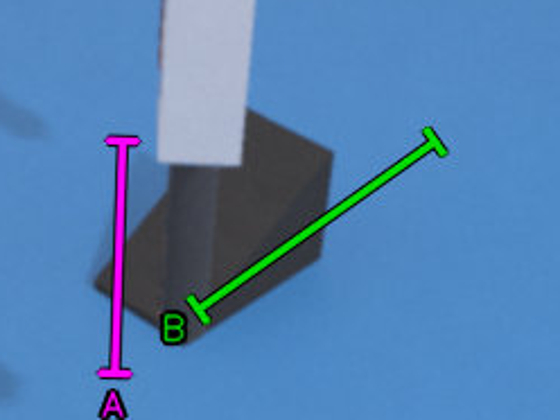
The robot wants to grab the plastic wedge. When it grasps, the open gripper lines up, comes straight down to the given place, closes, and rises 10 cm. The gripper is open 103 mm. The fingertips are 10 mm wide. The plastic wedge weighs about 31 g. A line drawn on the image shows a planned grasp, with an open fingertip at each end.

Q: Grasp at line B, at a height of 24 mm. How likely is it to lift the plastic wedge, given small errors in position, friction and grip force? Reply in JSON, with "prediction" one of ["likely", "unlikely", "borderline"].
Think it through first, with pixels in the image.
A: Open fingertips: (198, 309) and (435, 141)
Way in: clear.
Between the pads: nothing. They close 4 mm to the side of it.
Answer: {"prediction": "unlikely"}
